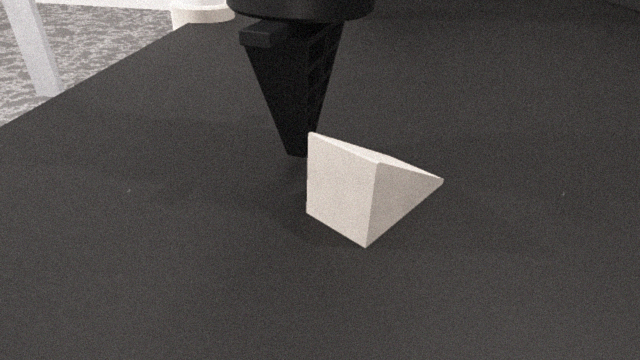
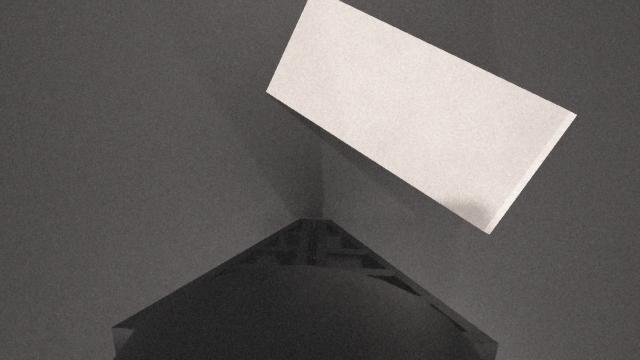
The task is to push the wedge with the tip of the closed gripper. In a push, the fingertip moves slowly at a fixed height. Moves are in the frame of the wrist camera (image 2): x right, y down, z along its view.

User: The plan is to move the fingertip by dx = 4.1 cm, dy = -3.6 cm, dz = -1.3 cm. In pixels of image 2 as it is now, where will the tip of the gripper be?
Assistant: [429, 134]

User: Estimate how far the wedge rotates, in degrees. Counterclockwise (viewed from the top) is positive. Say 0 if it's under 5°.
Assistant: 30

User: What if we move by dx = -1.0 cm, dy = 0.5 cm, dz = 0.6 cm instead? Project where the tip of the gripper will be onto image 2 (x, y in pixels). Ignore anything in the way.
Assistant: [290, 243]
